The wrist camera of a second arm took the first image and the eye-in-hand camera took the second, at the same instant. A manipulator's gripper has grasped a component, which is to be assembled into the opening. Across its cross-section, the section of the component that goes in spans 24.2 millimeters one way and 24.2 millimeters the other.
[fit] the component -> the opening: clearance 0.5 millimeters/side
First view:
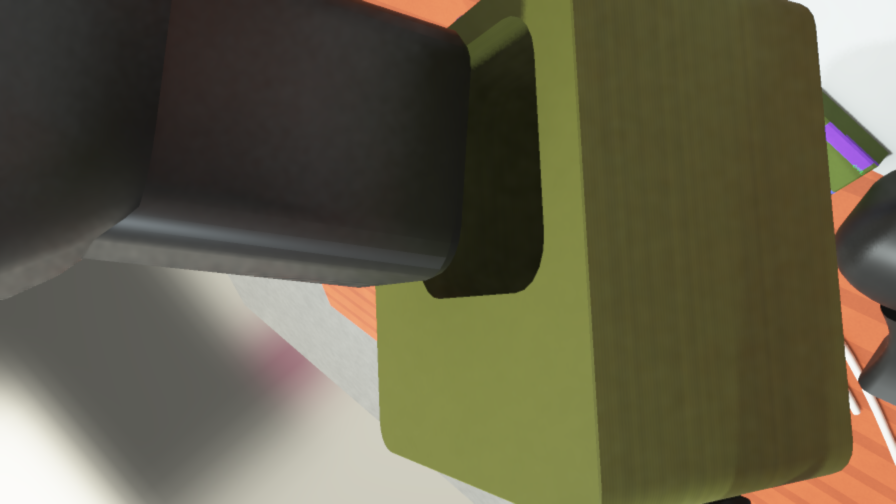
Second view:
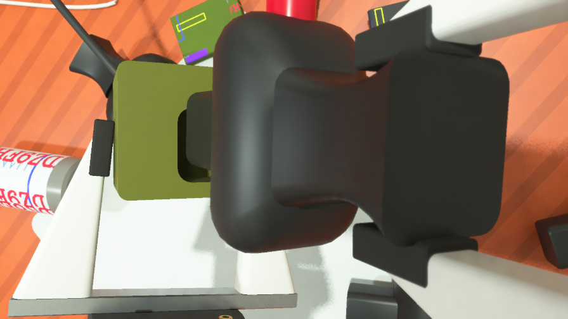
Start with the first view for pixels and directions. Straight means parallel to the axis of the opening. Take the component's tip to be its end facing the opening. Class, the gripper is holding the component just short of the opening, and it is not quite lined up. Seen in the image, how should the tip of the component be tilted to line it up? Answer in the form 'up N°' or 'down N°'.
up 7°
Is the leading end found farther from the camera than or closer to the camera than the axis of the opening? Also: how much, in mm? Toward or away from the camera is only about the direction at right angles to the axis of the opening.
farther, 5 mm
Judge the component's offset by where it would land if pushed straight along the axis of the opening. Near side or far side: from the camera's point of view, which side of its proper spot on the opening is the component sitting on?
Far side
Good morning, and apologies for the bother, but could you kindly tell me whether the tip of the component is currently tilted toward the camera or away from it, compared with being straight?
Away
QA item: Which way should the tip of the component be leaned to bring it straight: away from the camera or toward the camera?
The tip should be leaned 2° toward the camera.
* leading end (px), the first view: (408, 170)
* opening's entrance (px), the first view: (467, 170)
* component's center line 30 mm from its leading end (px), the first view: (89, 105)
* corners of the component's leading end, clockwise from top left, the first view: (371, 96), (473, 27), (458, 272), (356, 285)
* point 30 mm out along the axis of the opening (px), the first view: (144, 151)
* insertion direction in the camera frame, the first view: [0.89, 0.00, 0.46]
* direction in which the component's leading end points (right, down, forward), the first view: [0.86, 0.12, 0.49]
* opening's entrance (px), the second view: (214, 145)
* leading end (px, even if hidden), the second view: (220, 129)
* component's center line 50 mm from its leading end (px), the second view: (298, 136)
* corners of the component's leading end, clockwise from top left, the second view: (187, 93), (252, 97), (250, 163), (186, 164)
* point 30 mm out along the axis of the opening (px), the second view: (241, 145)
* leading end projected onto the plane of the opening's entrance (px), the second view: (217, 130)
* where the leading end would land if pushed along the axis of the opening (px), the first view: (444, 172)
